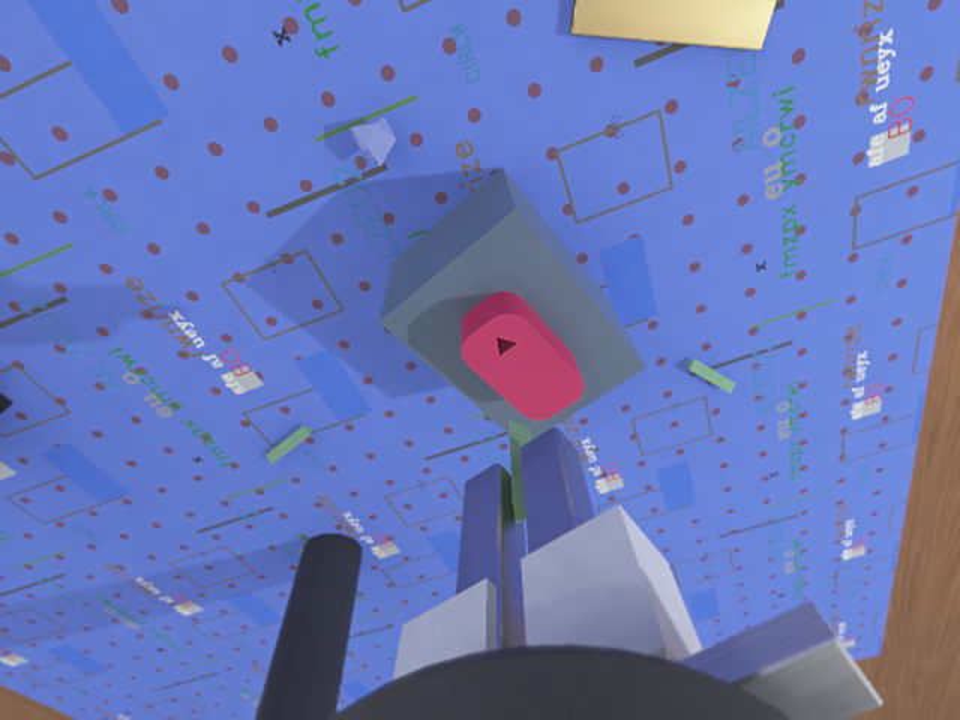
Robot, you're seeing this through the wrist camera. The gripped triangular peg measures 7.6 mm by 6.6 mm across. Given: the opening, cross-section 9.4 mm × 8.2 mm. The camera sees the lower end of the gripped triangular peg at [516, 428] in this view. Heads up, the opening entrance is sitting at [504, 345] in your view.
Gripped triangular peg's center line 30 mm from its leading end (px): [520, 488]

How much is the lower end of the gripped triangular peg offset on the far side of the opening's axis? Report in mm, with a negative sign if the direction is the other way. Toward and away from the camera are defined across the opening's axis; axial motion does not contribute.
+0.2
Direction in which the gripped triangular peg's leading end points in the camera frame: [0.00, -0.40, 0.92]
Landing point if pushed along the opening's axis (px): [503, 346]

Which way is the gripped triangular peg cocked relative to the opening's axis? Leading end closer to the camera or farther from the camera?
Farther
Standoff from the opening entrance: 49.3 mm

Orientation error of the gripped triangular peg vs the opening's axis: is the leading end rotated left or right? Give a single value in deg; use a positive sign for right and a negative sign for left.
+3
